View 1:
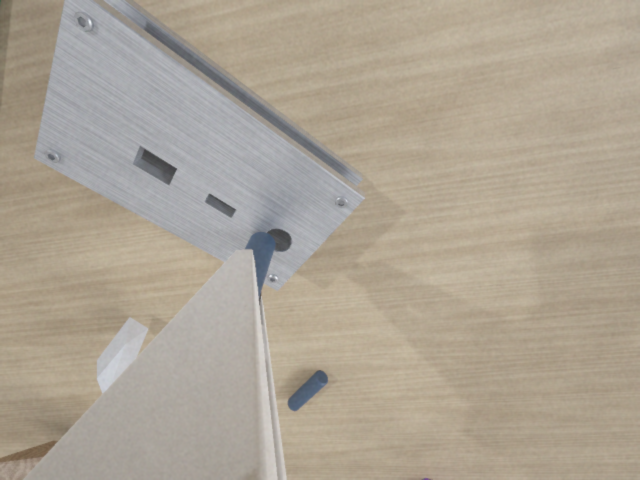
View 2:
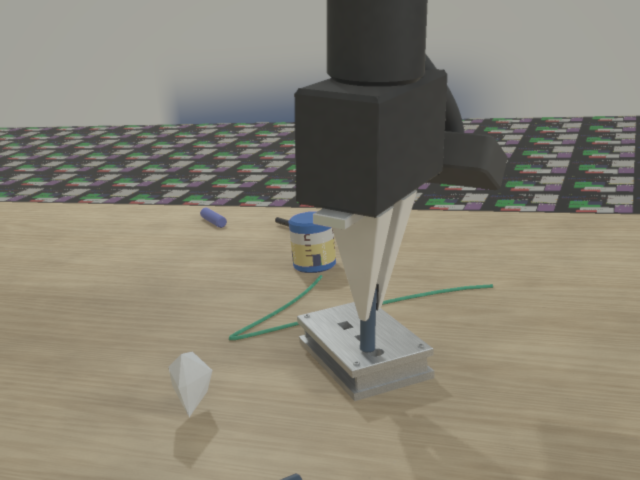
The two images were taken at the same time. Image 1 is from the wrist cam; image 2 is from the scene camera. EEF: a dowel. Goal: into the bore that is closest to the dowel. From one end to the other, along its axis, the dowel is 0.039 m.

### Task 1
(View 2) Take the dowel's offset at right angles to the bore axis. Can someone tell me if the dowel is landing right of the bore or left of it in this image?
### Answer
It's landing left of it.

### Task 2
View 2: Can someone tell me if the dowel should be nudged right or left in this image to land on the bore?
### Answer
It should be nudged right.

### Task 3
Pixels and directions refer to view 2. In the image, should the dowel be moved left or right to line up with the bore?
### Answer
Right

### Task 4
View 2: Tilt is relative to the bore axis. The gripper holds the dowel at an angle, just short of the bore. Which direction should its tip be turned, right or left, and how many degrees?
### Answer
Right, 5 degrees

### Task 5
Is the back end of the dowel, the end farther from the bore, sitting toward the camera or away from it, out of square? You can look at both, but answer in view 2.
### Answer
Away from it

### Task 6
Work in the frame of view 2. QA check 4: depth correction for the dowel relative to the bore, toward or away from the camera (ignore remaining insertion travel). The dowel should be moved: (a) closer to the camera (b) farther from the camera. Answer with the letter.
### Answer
a
